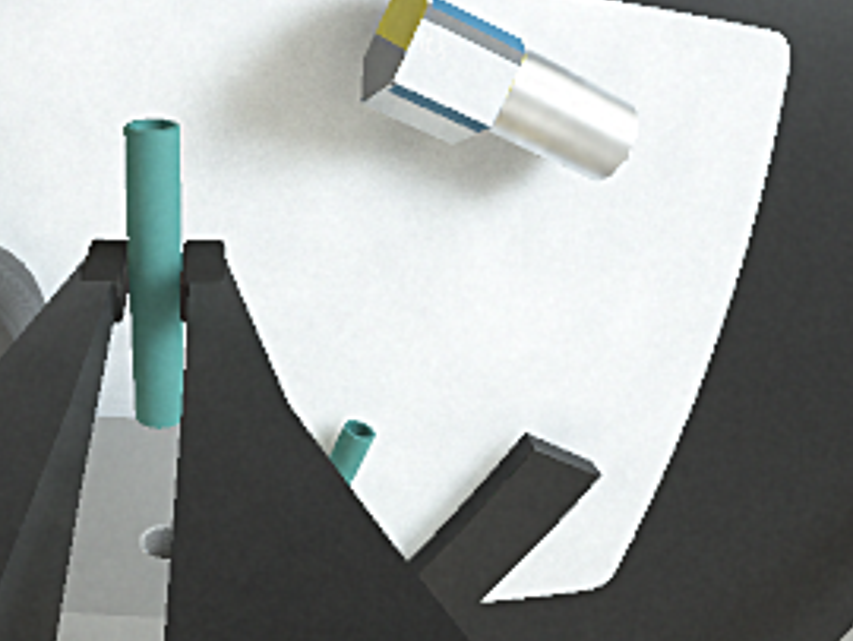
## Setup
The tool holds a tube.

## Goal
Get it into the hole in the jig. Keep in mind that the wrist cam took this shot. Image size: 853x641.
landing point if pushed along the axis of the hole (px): (164, 540)
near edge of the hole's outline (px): (166, 556)
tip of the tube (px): (159, 414)
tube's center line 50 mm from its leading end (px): (153, 189)
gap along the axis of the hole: 37.9 mm
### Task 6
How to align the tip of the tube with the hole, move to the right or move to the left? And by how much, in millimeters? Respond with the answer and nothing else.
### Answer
right, 0.2 mm
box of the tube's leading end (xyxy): [135, 401, 183, 428]
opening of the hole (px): (165, 541)
